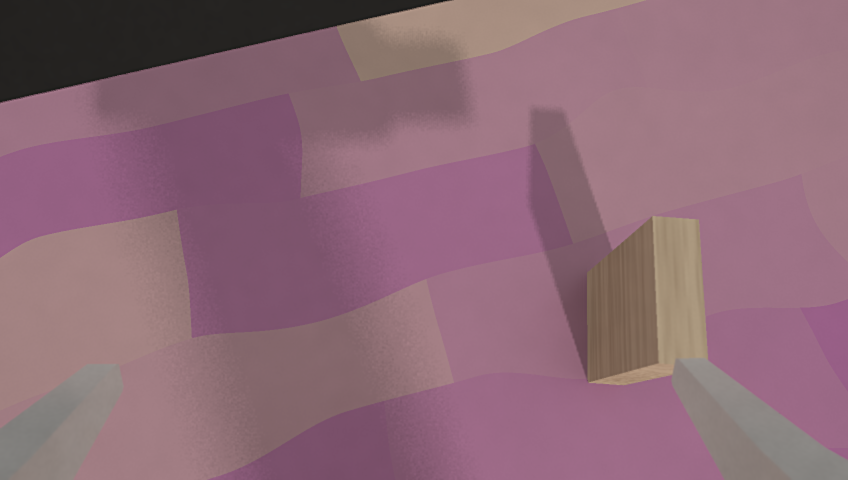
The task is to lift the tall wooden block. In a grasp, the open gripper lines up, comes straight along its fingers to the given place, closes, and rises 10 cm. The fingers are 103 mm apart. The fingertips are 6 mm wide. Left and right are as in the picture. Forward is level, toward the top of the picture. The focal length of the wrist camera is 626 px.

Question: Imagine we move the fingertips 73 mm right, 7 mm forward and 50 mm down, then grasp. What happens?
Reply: It's held firmly, and lifts cleanly.
